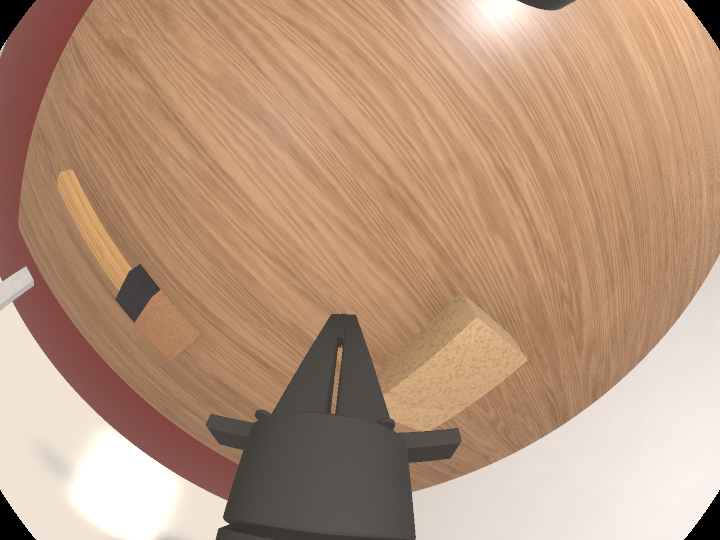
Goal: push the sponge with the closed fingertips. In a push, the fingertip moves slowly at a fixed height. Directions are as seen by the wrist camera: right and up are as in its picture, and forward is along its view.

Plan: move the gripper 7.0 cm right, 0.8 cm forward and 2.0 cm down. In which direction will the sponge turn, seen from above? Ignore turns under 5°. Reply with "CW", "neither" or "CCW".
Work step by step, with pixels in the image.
The push goes from (343, 318) to (457, 345).
In the image, it goes mostly right.
The center of mass is at (443, 374).
The push's line passes above the center of mass.
Pushing right, above the center of mass, turns it clockwise.
Answer: CW

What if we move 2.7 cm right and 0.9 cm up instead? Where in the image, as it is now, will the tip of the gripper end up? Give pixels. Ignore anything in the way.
(392, 302)

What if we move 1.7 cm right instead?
(374, 318)

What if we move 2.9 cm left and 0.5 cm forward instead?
(294, 315)

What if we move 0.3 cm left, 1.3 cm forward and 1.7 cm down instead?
(340, 342)

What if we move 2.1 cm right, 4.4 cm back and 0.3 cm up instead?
(391, 331)
